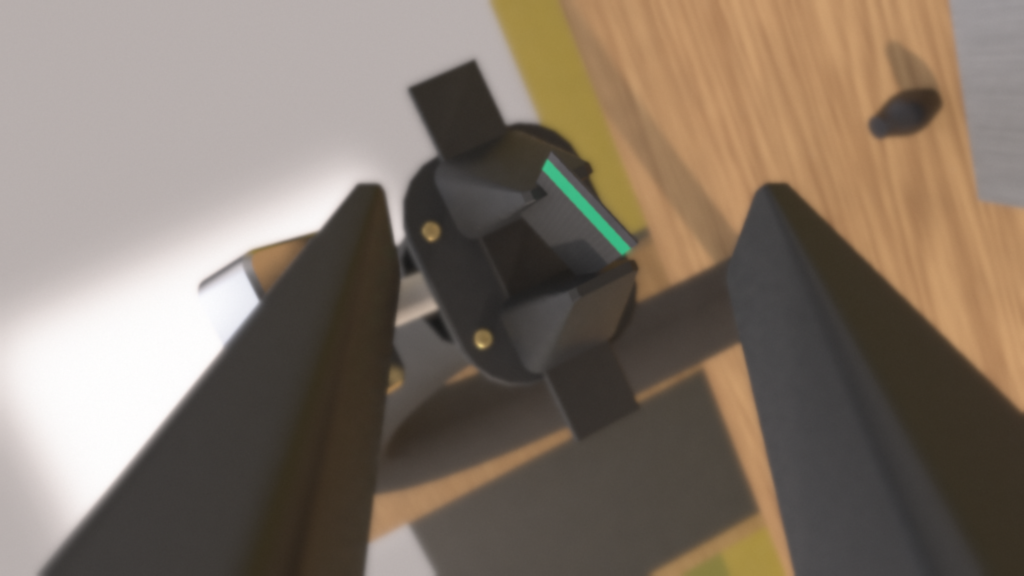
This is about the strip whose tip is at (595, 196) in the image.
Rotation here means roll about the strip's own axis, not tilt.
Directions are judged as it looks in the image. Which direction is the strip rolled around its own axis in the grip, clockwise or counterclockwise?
counterclockwise

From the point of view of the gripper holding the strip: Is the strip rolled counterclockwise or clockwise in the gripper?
clockwise

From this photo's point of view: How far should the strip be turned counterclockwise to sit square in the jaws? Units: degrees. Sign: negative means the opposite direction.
-16

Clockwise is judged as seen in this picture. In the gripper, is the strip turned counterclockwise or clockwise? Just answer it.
counterclockwise
